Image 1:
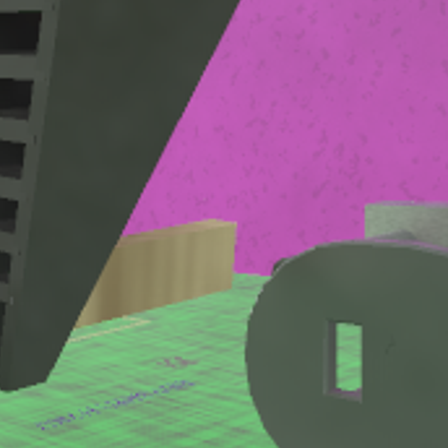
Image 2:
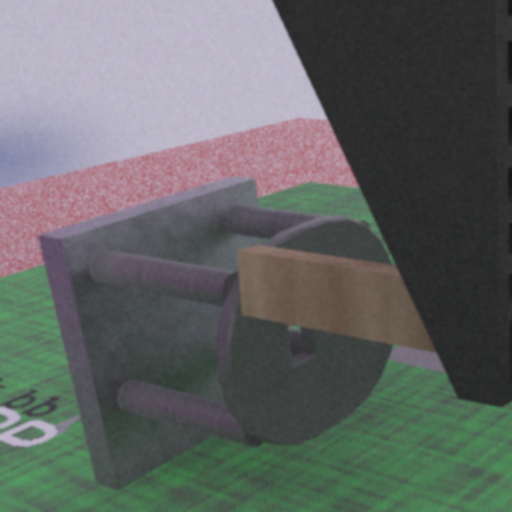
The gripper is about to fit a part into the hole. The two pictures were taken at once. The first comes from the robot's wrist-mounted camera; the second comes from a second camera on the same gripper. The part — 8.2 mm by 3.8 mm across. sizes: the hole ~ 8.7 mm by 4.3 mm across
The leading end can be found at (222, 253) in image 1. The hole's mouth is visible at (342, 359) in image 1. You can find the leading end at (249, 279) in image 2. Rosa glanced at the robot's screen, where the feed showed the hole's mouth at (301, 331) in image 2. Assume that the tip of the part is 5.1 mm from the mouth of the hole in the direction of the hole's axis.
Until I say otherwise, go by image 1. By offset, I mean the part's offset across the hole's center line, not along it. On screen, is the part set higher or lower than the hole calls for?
higher
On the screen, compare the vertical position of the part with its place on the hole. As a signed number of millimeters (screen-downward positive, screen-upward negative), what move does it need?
+16.4 mm
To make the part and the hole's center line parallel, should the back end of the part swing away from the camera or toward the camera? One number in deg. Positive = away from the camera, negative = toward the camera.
0
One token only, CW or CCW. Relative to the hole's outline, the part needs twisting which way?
CCW
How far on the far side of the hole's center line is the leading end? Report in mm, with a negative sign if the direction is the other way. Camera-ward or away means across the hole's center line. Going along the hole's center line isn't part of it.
8.3
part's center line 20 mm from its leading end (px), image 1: (108, 279)
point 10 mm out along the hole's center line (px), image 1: (291, 378)
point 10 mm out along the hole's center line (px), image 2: (356, 342)
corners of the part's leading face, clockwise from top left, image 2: (236, 250), (258, 245), (262, 308), (240, 314)
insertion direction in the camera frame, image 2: [-0.86, -0.17, 0.48]
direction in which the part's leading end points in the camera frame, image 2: [-0.86, -0.17, 0.48]
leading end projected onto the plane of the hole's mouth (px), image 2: (220, 274)
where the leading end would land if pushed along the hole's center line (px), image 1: (248, 247)
